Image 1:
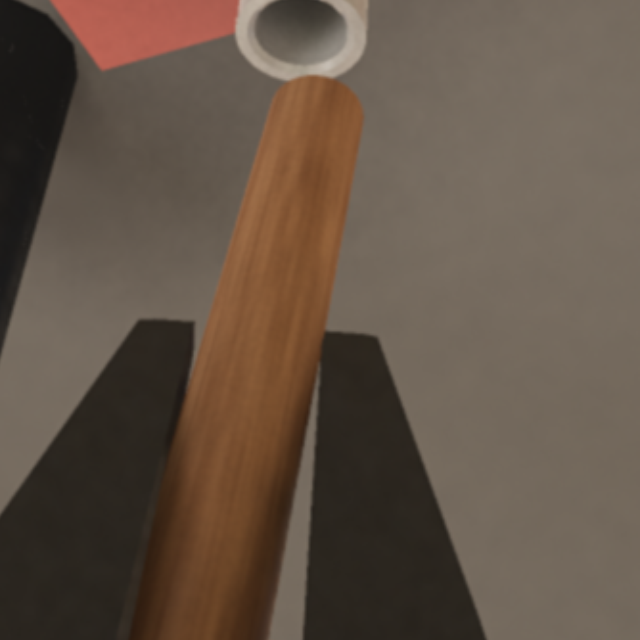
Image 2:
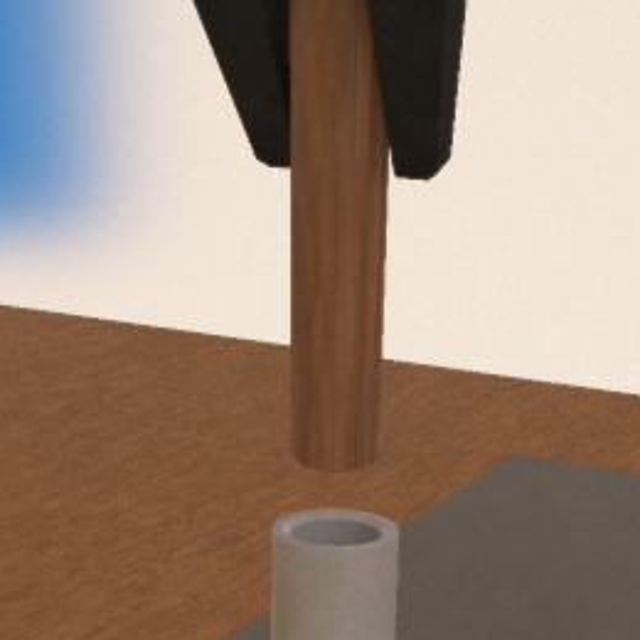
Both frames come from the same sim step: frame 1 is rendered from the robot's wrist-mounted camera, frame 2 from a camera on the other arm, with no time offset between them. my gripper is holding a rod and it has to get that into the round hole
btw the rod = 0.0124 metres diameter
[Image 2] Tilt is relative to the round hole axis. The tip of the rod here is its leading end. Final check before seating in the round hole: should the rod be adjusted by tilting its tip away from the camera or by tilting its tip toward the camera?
It should be adjusted by tilting its tip 12.1° toward the camera.

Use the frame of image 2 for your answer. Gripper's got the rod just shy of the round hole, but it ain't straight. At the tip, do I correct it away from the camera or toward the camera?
Toward

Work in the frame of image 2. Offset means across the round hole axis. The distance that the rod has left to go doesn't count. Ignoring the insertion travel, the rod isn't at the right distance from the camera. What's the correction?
Bring it closer to the camera.

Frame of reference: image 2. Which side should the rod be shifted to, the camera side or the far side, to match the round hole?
The camera side, 6 mm.

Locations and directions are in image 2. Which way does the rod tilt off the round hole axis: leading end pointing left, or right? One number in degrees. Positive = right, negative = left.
0.5

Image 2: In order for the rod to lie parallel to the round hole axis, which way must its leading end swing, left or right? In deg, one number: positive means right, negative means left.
-0.5
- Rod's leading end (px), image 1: [317, 114]
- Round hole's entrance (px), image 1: [300, 35]
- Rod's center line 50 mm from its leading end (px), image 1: [249, 398]
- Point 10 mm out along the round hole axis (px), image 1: [295, 88]
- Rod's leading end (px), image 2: [335, 451]
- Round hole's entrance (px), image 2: [335, 528]
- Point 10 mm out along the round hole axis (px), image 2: [337, 459]
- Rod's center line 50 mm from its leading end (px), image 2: [340, 88]
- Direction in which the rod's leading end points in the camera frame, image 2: [-0.03, 0.84, 0.54]
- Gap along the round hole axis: 9 mm
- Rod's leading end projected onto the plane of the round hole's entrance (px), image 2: [333, 514]
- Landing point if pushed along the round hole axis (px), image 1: [321, 64]
